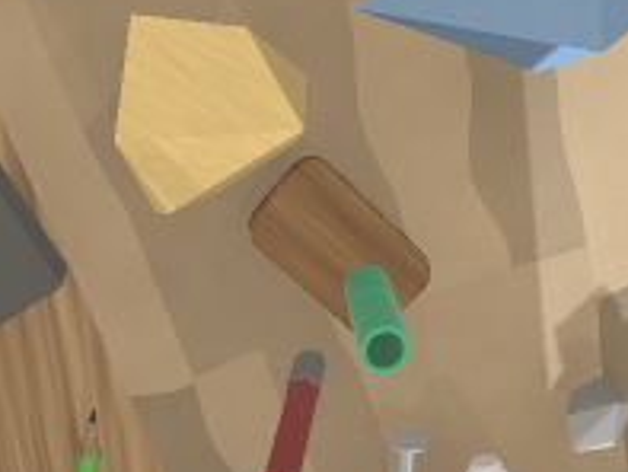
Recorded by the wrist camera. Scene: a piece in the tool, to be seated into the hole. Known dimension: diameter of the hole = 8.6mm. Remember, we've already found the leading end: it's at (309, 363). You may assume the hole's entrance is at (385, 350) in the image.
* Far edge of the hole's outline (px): (388, 367)
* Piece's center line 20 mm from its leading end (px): (299, 405)
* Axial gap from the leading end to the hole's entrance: 11.2 mm
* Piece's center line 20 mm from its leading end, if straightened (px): (315, 403)
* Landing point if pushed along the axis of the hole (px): (306, 343)

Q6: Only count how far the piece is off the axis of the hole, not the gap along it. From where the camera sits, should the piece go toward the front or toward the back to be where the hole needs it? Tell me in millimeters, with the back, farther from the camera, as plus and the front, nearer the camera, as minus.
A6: +6.7 mm

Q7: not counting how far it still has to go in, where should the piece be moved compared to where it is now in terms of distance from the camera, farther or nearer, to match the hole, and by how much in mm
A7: farther, 6.7 mm

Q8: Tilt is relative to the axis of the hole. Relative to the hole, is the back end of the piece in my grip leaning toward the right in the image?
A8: No

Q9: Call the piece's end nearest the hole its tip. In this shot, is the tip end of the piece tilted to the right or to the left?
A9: It's tilted to the right.
